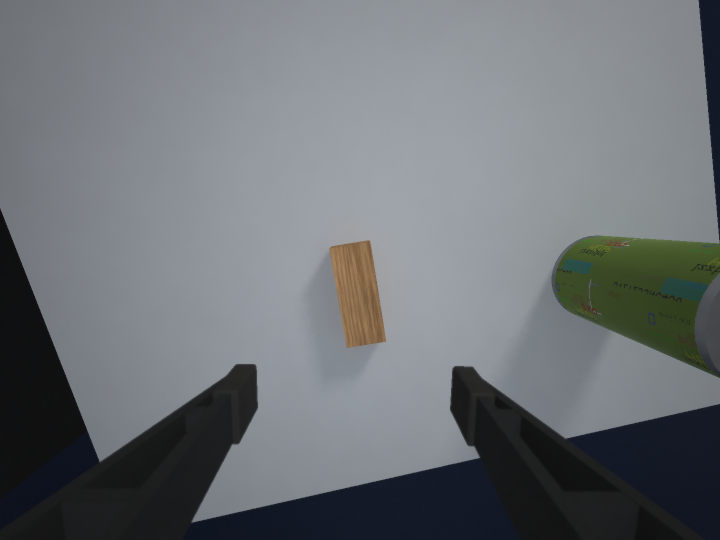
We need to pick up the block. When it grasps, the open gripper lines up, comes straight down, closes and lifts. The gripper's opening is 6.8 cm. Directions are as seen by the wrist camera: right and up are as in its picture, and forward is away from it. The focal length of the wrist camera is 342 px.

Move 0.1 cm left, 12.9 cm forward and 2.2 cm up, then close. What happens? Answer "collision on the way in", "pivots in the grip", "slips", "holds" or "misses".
misses
